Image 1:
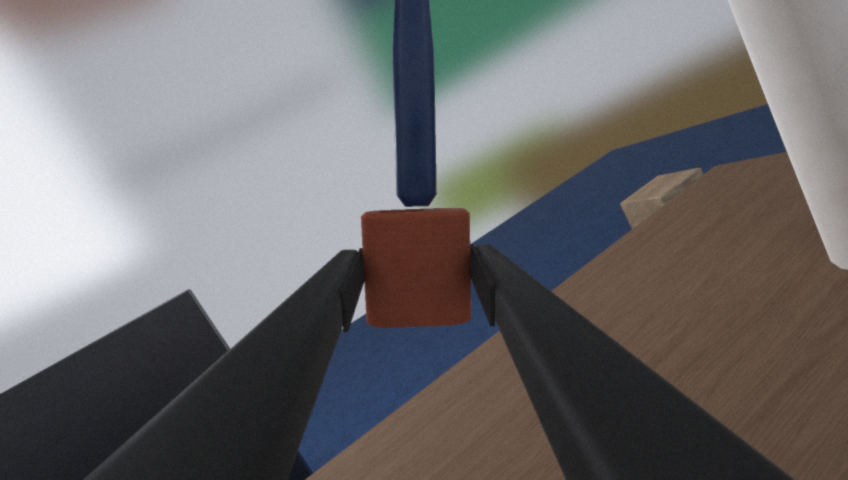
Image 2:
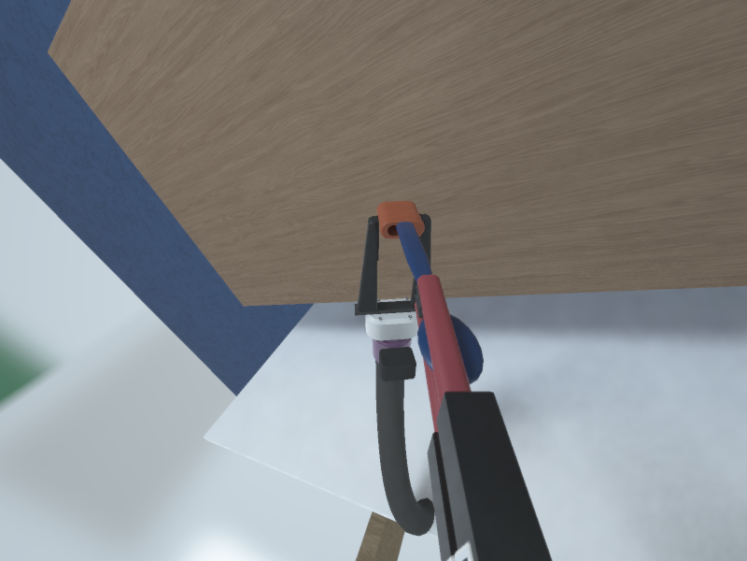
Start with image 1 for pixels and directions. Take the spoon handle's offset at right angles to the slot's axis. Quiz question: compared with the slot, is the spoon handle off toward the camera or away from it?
Away from it
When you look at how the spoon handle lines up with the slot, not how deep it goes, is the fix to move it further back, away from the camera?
No
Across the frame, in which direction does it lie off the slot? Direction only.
right
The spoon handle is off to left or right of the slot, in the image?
Right
